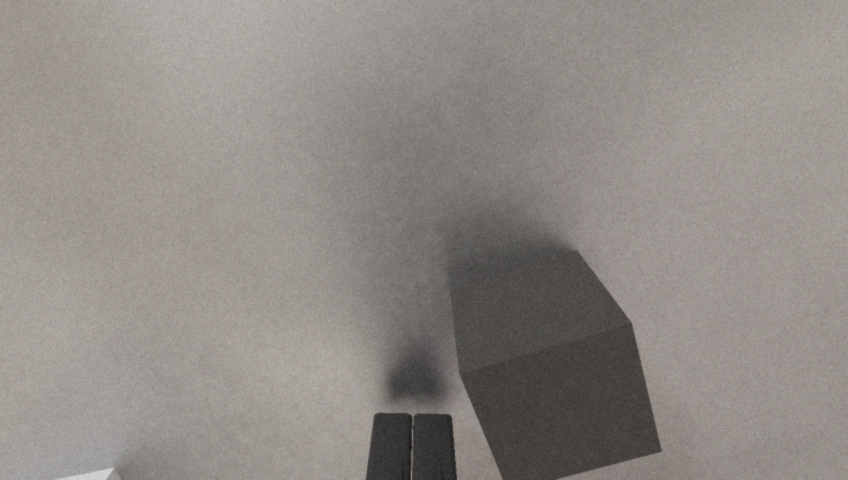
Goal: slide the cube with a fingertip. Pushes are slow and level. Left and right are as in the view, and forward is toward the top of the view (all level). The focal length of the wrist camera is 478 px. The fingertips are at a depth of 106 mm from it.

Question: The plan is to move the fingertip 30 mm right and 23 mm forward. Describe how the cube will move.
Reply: It slides, and turns counterclockwise by about 45° (seen from above).

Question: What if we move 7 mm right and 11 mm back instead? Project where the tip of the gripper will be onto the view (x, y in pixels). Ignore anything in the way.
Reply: (443, 466)

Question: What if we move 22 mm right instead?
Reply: (512, 429)
